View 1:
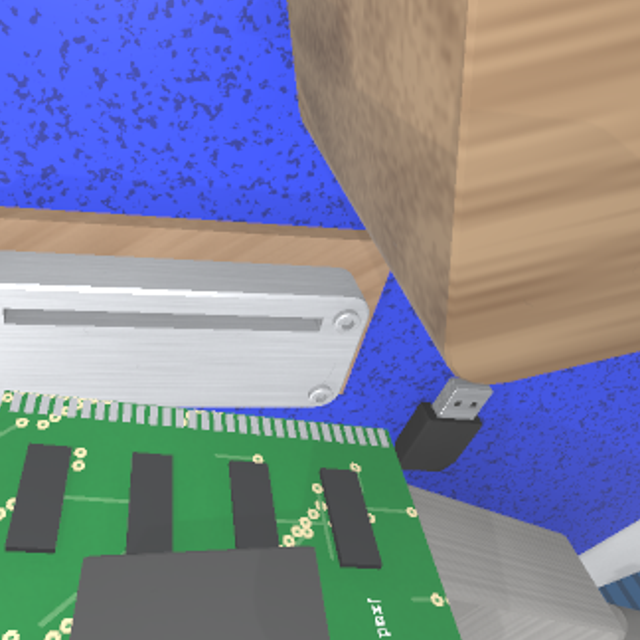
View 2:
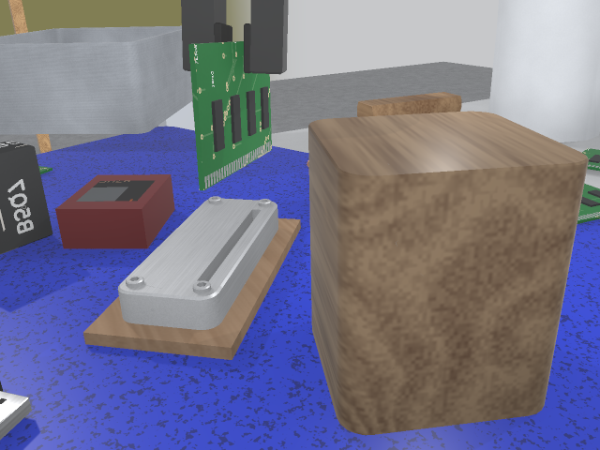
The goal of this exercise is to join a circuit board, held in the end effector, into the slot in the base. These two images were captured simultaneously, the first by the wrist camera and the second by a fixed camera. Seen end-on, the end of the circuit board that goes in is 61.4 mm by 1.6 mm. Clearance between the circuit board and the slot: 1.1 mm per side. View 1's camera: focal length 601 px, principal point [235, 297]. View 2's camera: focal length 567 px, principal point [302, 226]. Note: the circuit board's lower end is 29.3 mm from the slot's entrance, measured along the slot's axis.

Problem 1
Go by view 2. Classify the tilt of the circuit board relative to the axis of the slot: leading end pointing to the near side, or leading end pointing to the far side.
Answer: Near side
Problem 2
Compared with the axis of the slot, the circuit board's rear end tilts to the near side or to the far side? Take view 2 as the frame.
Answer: Far side
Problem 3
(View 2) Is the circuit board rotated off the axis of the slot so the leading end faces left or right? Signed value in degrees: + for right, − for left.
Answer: -1.1
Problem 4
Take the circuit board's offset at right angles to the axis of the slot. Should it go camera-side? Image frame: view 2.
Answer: No.
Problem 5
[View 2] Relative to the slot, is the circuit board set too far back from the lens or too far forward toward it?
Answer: Too far forward toward the lens, 5 mm.
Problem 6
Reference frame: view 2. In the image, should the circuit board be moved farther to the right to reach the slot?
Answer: No
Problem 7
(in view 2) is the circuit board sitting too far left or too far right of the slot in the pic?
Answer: too far right
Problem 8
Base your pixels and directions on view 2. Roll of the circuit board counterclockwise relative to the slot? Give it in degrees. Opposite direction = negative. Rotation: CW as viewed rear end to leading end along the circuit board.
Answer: -4.3
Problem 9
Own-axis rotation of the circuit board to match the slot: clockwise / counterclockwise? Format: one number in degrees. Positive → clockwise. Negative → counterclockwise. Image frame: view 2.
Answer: -4.3
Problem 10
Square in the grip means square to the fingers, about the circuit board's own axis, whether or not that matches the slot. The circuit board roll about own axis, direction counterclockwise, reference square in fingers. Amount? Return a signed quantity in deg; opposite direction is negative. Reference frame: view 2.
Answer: -14.1
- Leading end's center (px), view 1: [207, 413]
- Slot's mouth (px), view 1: [171, 321]
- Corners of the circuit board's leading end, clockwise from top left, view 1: [12, 390], [381, 427], [378, 433], [12, 397]
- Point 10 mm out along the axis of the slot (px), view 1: [175, 355]
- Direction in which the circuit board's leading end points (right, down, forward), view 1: [-0.08, -0.62, 0.78]
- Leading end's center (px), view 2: [240, 167]
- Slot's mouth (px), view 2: [233, 240]
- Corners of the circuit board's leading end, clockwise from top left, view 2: [200, 189], [267, 150], [271, 150], [205, 190]
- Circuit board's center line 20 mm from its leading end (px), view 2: [238, 108]
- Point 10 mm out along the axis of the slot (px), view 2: [231, 215]
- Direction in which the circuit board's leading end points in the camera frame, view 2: [0.01, 0.95, 0.33]
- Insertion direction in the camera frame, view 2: [0.02, 0.92, 0.39]
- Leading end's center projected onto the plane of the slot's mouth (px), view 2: [246, 245]
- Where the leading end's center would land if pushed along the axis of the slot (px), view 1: [191, 298]
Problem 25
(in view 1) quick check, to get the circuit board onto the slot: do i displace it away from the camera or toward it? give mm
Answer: away from the camera, 5 mm
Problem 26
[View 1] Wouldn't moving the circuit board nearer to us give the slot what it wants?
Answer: No
